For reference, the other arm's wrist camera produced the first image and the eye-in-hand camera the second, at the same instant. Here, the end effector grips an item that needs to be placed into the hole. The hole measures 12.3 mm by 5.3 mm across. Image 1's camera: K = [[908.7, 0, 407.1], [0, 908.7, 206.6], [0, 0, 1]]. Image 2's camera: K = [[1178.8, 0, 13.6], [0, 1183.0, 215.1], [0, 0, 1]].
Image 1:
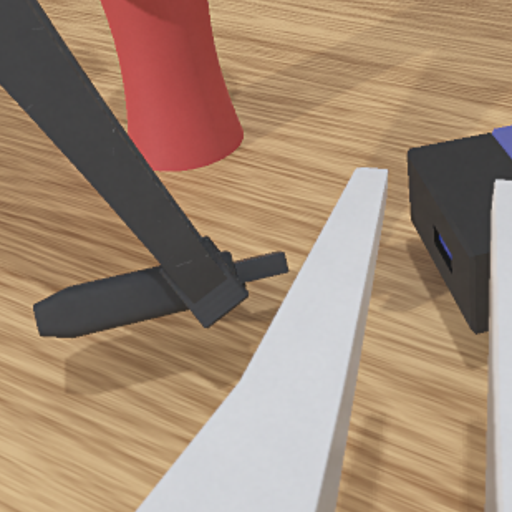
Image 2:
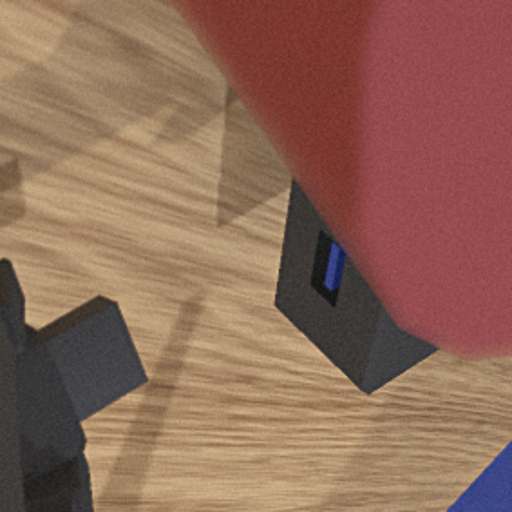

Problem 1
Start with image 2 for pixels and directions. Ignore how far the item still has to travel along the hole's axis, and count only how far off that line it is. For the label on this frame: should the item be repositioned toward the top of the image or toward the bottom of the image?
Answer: Bottom
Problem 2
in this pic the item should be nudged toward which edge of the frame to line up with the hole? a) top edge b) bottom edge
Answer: b
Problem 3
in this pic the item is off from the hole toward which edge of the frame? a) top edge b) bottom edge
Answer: a
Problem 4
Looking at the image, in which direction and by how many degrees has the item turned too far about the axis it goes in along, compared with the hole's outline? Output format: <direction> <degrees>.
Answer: counterclockwise 33
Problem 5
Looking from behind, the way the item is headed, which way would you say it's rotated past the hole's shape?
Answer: Counterclockwise.
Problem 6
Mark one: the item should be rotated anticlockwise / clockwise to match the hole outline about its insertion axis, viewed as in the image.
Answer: clockwise
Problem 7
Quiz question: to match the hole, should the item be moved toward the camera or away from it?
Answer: Away from it
